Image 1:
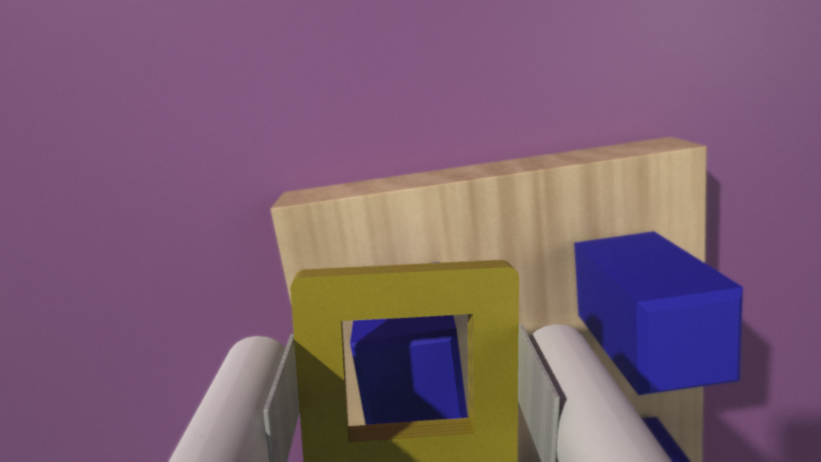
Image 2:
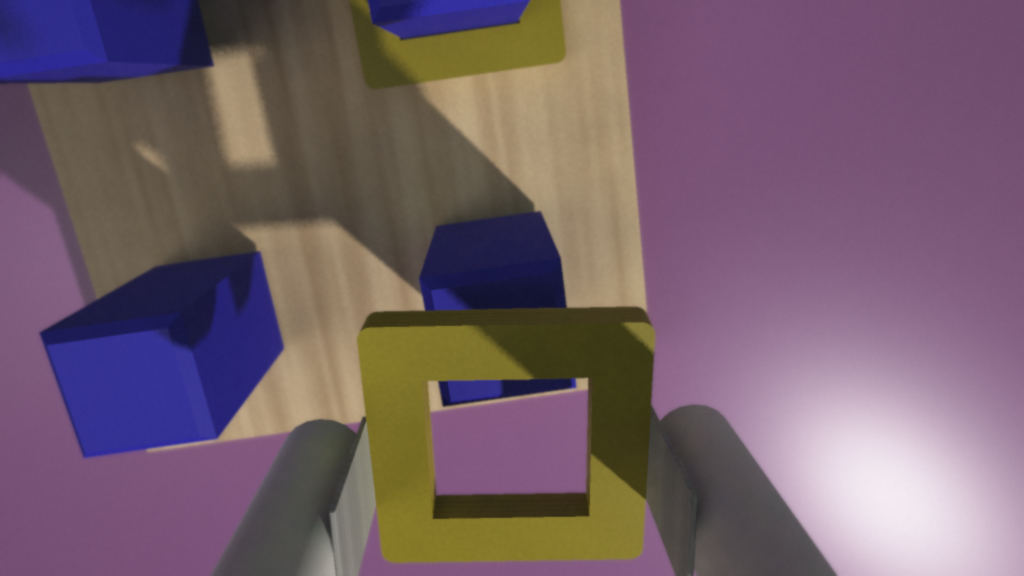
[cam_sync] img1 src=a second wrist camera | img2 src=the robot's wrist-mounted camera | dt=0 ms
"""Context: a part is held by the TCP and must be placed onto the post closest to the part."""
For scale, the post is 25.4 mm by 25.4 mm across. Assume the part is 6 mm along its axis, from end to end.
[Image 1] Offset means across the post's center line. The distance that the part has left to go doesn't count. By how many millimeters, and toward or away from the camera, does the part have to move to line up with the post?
12.3 mm away from the camera.

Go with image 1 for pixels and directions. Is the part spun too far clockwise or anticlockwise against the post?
clockwise

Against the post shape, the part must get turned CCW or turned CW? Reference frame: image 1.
CCW

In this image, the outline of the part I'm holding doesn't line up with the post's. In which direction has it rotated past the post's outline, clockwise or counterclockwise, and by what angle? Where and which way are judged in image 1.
Clockwise, 6°.

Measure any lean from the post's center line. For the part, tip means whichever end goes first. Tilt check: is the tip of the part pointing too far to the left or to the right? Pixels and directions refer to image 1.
left

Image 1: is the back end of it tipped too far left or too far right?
right

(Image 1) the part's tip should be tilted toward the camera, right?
yes

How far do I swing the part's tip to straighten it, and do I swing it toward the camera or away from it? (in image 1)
5°, toward the camera

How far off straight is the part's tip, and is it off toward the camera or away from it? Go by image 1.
5°, away from the camera
